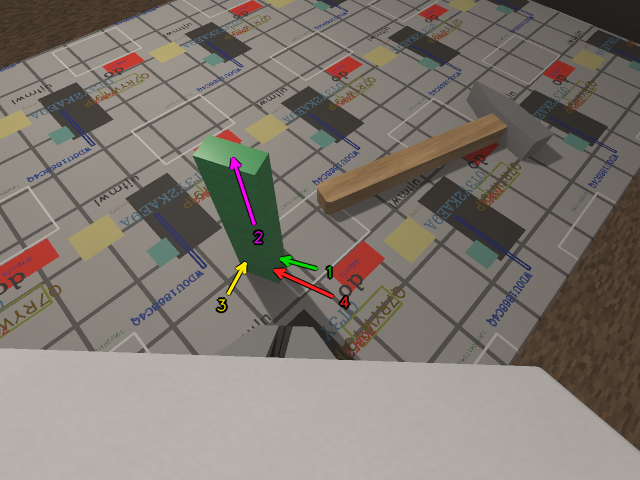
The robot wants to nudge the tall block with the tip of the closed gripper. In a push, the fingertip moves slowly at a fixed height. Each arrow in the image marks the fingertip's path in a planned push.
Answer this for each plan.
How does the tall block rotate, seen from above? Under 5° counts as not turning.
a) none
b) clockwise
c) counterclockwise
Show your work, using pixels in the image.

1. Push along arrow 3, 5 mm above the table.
Center of mass: (252, 226)
Path: (228, 293) to (244, 263)
Looking along the push, its line passes 15 mm left of the center of mass.
Pushing on the left turns it clockwise.
Answer: b
